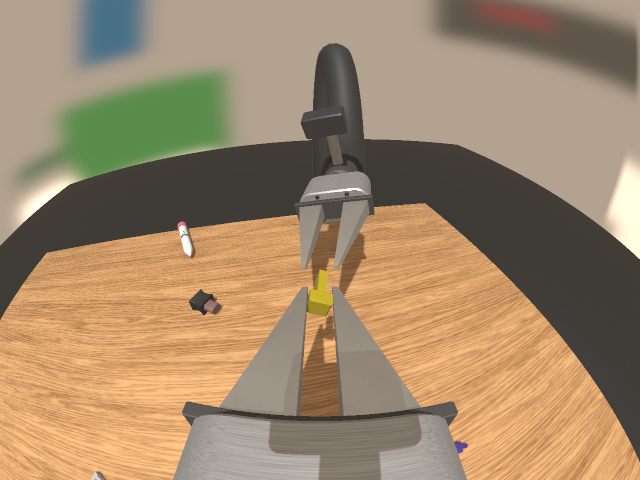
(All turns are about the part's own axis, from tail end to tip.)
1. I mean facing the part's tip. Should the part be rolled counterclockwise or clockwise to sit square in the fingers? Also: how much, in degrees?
16.1° clockwise
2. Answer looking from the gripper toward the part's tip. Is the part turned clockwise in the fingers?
yes
